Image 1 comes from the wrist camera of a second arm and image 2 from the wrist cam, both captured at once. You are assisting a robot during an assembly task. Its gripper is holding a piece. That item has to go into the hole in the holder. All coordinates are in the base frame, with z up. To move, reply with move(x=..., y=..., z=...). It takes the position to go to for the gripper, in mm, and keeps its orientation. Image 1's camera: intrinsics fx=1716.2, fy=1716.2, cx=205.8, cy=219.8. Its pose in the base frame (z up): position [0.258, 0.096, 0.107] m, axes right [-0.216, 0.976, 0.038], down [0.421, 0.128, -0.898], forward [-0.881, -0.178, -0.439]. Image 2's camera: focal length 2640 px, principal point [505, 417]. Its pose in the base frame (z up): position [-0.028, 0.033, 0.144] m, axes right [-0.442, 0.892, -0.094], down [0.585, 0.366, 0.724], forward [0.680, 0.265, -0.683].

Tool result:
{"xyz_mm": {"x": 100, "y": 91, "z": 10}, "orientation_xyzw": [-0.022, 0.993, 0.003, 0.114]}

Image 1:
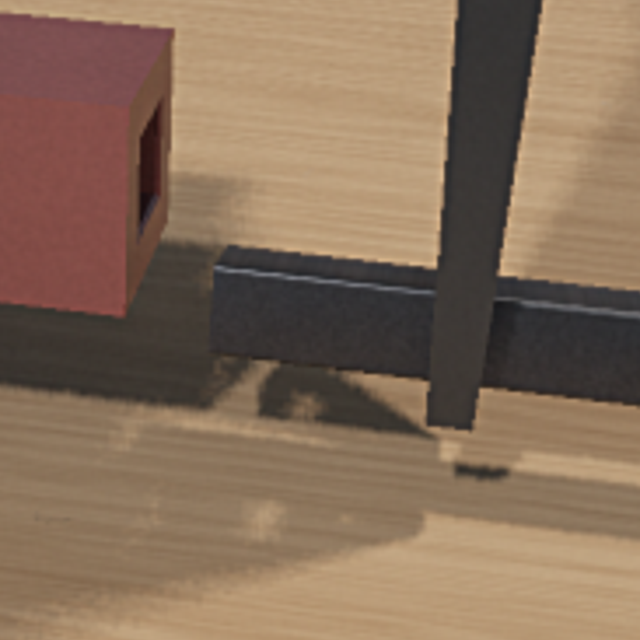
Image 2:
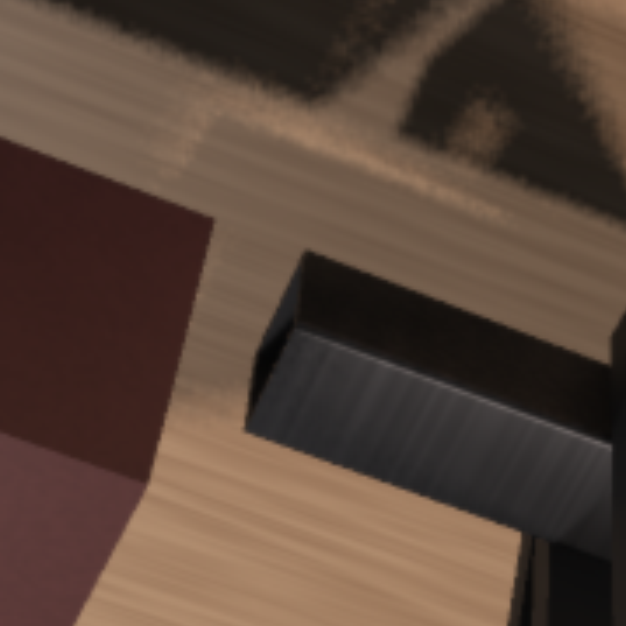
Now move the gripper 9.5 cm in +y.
move(x=100, y=186, z=10)
